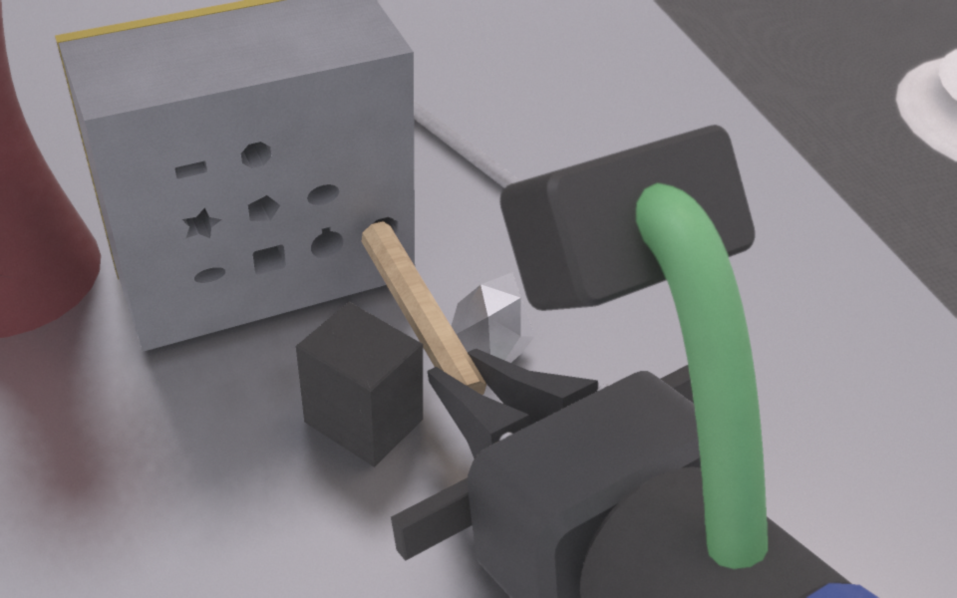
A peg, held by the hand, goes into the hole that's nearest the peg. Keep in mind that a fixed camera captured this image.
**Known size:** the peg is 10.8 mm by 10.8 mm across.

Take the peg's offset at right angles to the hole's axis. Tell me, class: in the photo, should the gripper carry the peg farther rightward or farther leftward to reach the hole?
It should carry it farther rightward.
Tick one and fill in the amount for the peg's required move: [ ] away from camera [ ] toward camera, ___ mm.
Away from camera, 3 mm
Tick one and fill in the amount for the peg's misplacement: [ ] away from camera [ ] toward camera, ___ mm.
Toward camera, 3 mm
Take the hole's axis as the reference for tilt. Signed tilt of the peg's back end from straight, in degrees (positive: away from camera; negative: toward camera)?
+6°
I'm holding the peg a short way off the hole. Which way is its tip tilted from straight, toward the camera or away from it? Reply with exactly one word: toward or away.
toward
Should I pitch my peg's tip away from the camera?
Yes.
